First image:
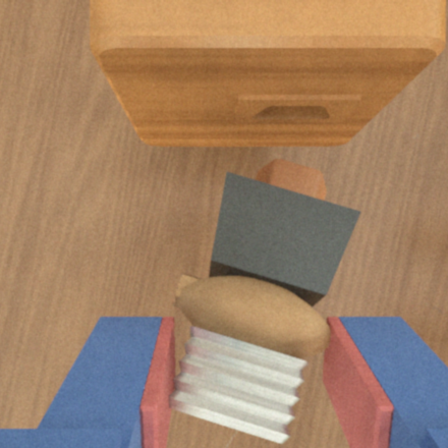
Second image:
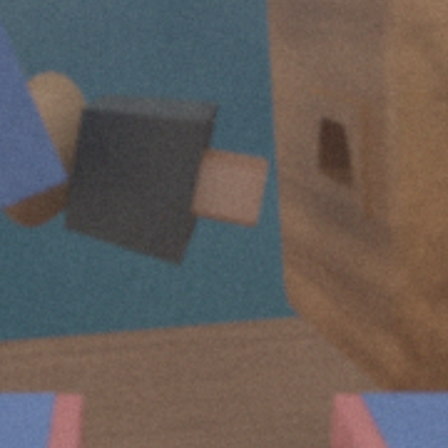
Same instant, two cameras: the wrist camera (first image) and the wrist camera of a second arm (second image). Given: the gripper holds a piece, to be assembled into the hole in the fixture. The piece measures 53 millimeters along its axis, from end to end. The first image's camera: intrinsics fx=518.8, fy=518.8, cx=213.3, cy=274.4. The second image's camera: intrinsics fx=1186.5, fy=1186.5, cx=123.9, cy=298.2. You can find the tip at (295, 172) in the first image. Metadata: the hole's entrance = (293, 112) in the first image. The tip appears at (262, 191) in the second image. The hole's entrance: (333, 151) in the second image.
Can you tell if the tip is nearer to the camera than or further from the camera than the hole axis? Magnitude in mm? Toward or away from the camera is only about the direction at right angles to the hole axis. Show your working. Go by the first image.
The first image: tip at (295, 172), hole at (293, 112)
The second image: tip at (262, 191), hole at (333, 151)
Let g be the gap along the axis, d the offset away from the first image's camera, and s the offset to the right in the first image
s ≈ 0.5 mm
In the first image it looks 12.0 mm out along the axis: 0.96 g + 0.29 d = 12.0
In the second image it looks 4.4 mm across the axis (down is positive): 1.0 d + 0.03 s = 4.4
Solving: g = 11.2 mm, d = 4.4 mm
So: Further, 4.4 mm
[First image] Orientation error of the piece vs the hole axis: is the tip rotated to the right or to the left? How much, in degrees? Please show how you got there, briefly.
Tip at (295, 172)
50 mm back along its center line: (227, 407)
If it were straight, that would be at (295, 410)
The difference has a component of 63.1 px to the left
At about 5.07 px/mm, that's 63.1 / 5.07 = 12.4 mm
Its back end leans asin(12.4 / 50) = 14° that way, so its tip points to the right
So: Right, 14°
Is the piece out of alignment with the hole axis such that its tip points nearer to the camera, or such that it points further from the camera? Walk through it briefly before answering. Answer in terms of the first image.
If it were straight, the piece would be seen about 79° from end-on
It's seen about 62° from end-on
Its back end leans 79 - 62 = 17° nearer to the camera, so its tip points further from the camera
So: Further
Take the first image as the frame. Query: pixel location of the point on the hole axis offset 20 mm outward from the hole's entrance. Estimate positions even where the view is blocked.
(293, 212)
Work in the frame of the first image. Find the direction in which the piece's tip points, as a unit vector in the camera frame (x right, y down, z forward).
[0.29, -0.92, 0.25]
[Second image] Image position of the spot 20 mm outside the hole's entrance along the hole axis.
(198, 168)
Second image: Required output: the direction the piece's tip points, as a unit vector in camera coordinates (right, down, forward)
[0.98, 0.19, -0.09]
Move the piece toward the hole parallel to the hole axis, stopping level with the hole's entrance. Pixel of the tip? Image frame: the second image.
(338, 181)
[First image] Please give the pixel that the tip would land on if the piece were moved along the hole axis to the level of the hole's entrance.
(295, 119)
